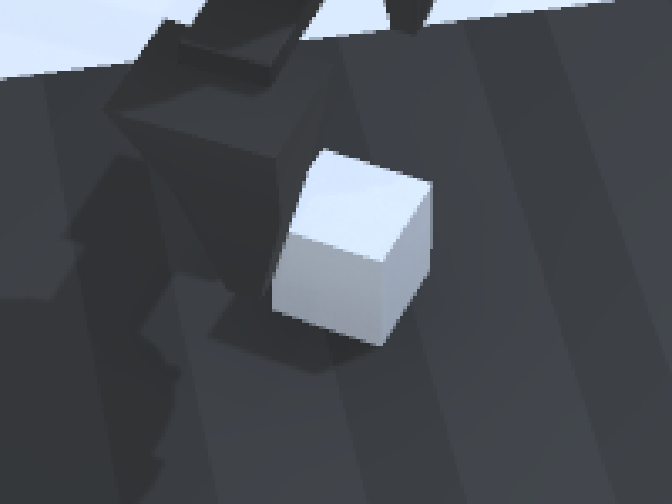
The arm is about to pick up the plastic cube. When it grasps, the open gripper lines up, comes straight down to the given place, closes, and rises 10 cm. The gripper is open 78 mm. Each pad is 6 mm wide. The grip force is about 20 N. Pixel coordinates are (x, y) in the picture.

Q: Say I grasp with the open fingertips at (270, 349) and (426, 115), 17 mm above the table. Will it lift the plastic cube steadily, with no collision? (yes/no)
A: yes
